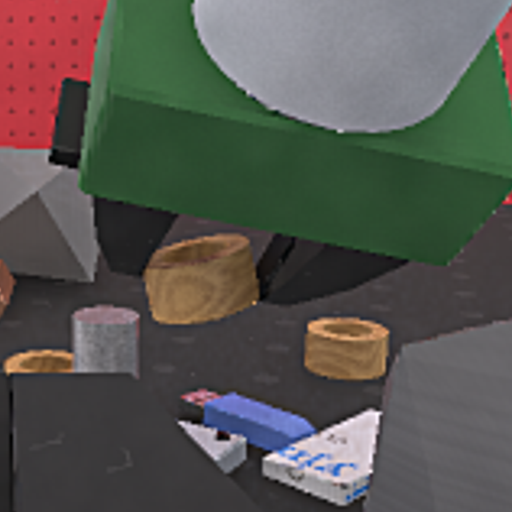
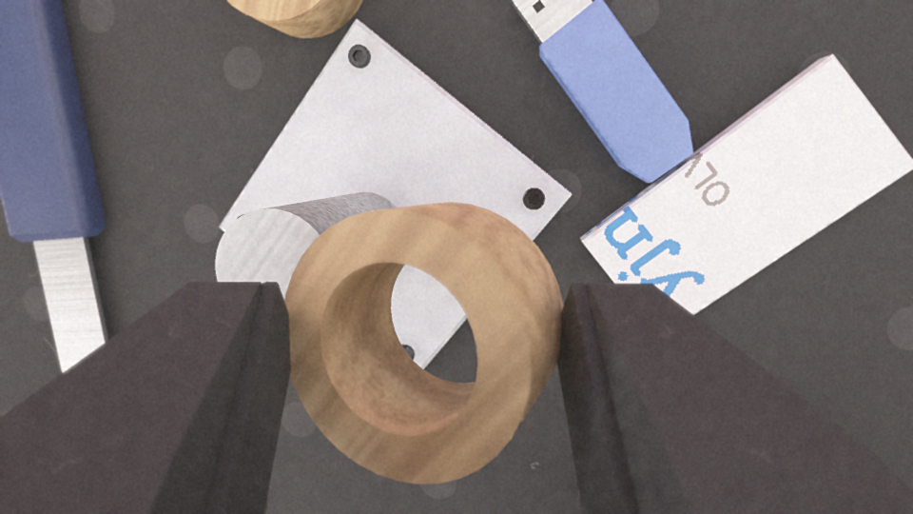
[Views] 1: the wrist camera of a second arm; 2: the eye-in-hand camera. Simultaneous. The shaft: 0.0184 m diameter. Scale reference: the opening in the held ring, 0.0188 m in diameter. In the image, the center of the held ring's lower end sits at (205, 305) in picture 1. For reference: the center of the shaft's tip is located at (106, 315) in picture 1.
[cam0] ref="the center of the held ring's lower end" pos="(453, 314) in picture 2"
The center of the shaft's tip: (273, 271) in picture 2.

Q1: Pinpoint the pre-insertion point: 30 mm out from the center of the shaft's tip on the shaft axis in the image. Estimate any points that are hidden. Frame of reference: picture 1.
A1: (107, 209)
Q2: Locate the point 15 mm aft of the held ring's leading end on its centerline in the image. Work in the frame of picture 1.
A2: (194, 253)
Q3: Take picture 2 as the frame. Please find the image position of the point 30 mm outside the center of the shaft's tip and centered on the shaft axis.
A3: (109, 339)
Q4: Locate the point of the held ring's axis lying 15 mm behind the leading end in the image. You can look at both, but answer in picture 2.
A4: (397, 348)
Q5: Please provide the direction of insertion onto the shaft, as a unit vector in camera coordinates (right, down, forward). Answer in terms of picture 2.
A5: [0.16, -0.18, 0.97]
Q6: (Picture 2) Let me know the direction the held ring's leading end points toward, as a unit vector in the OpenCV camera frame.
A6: [0.39, -0.14, 0.91]
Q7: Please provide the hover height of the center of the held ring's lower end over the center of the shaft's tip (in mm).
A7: 4 mm
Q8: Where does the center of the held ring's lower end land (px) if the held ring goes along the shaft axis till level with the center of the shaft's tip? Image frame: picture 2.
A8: (457, 307)
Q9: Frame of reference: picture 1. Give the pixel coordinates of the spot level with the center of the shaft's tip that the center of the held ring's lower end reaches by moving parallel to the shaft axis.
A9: (205, 318)
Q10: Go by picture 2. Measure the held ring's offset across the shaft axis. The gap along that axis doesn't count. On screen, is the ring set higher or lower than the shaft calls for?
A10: lower
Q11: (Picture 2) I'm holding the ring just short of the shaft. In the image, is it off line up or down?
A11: down
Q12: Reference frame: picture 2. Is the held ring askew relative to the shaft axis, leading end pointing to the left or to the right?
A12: right
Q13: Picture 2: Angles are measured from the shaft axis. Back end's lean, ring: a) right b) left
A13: b
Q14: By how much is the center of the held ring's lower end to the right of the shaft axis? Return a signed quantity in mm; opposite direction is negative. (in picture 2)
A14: +27
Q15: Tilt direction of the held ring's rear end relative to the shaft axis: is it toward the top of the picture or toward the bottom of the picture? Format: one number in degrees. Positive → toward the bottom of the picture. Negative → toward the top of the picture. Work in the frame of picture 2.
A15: -1
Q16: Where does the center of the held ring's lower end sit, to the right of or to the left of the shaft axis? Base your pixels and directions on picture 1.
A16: right
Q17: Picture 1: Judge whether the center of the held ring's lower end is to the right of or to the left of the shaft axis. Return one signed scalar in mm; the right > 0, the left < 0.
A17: +27
